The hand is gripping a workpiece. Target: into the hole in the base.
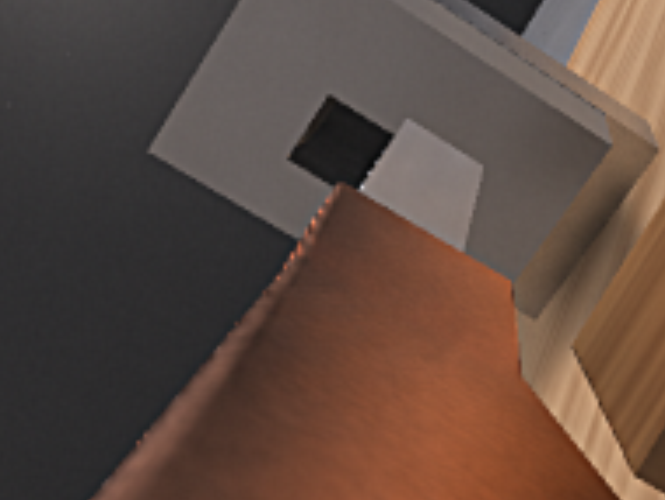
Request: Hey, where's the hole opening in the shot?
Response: (342, 148)
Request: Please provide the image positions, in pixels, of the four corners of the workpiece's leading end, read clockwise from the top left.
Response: (407, 117), (484, 165), (435, 235), (359, 189)
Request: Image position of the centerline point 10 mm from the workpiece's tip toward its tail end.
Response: (412, 197)
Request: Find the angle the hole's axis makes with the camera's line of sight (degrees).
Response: 21.1
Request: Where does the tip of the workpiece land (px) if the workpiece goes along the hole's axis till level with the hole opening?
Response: (439, 139)
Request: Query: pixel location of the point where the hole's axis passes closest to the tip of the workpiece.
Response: (310, 188)
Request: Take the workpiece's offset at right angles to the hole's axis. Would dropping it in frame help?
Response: Yes
